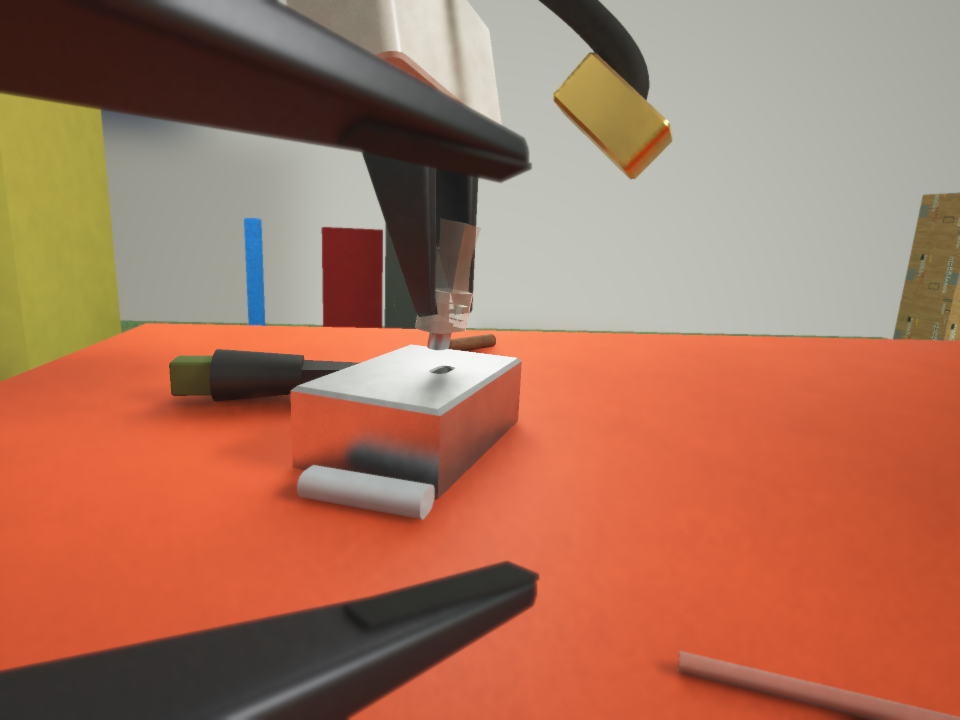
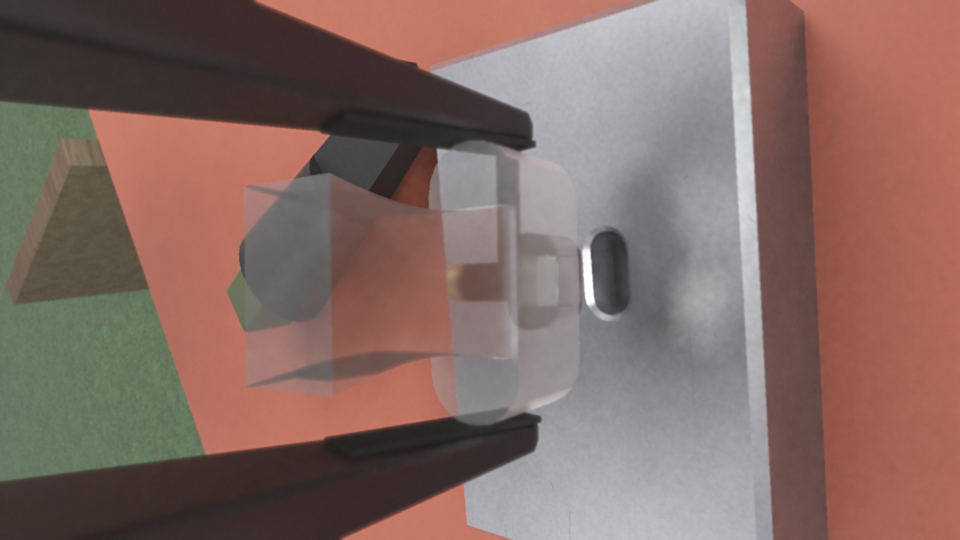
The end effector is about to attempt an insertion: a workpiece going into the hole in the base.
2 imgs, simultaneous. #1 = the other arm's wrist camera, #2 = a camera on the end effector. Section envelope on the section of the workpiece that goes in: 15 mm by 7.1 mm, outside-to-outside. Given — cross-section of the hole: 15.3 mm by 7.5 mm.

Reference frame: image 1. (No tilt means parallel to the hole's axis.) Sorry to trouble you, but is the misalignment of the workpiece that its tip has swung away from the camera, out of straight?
No
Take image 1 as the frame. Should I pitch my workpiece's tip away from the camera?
Yes.
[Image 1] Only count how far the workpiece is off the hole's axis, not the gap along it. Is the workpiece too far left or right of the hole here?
left
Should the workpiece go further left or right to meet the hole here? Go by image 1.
right
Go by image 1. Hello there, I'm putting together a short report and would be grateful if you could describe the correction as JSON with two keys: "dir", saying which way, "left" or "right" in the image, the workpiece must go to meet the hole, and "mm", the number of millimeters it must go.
{"dir": "right", "mm": 2.4}
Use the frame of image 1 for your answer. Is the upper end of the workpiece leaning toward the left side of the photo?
No
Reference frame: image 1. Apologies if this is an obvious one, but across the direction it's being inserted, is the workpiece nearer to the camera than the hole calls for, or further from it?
further
